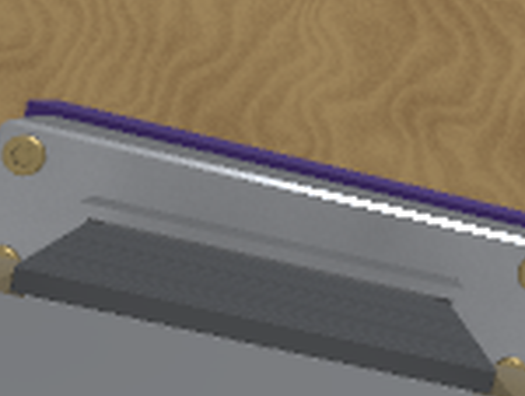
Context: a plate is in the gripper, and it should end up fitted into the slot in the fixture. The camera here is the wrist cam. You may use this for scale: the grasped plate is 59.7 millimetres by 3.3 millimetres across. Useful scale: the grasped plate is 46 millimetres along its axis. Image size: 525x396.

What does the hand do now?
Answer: It's lined up and straight, so slide it straight in.
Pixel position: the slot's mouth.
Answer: (271, 271)
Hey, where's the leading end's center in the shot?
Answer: (270, 273)
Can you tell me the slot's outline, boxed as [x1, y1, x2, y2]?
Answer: [81, 217, 452, 323]
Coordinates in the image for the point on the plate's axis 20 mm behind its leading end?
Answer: (266, 295)
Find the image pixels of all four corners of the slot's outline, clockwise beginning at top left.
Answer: (87, 217), (452, 299), (447, 323), (81, 242)
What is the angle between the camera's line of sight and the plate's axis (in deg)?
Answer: 9
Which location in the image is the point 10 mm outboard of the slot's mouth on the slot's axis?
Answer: (270, 282)
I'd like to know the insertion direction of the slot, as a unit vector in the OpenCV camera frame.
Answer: [-0.13, -0.10, 0.99]
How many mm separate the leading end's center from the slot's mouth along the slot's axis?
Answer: Hard to tell when looking along the axis: probably 0 to 11 mm. A look from the side would help.
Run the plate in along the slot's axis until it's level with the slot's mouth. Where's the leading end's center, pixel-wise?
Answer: (270, 272)
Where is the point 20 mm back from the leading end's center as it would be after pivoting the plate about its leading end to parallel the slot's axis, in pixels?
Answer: (266, 296)
